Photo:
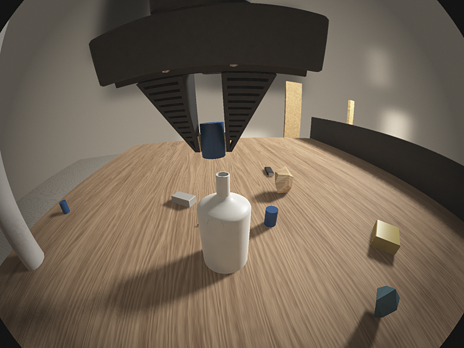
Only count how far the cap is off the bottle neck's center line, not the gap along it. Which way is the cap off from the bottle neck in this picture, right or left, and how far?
Left, 6.6 mm
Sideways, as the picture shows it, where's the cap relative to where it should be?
Too far left
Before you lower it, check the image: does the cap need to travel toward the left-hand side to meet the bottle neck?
No
